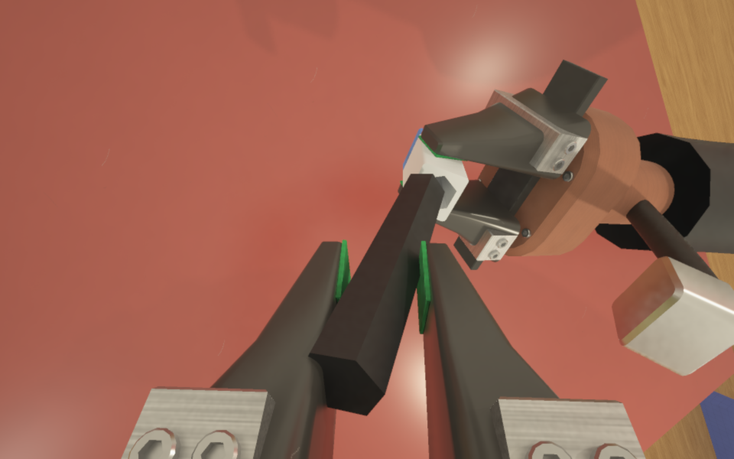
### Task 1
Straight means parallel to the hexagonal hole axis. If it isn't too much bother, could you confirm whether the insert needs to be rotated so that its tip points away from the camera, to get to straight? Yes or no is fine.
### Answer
No
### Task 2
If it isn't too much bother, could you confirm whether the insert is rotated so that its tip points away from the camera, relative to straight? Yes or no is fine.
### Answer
Yes
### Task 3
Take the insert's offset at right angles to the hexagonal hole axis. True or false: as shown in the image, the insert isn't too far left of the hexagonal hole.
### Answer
False
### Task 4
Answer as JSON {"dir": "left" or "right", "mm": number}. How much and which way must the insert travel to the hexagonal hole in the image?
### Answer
{"dir": "right", "mm": 4.6}
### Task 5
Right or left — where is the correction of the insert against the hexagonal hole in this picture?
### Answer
Right
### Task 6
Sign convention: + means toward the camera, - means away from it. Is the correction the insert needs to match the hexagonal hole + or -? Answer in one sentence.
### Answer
The correction is -.
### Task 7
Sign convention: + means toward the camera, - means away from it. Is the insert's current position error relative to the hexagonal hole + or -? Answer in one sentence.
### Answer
The error is +.
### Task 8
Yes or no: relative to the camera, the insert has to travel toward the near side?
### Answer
No
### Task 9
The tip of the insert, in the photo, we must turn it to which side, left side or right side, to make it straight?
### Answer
left
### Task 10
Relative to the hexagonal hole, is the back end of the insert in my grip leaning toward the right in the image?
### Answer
No
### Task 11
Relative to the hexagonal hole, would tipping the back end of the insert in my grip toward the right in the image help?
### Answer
Yes
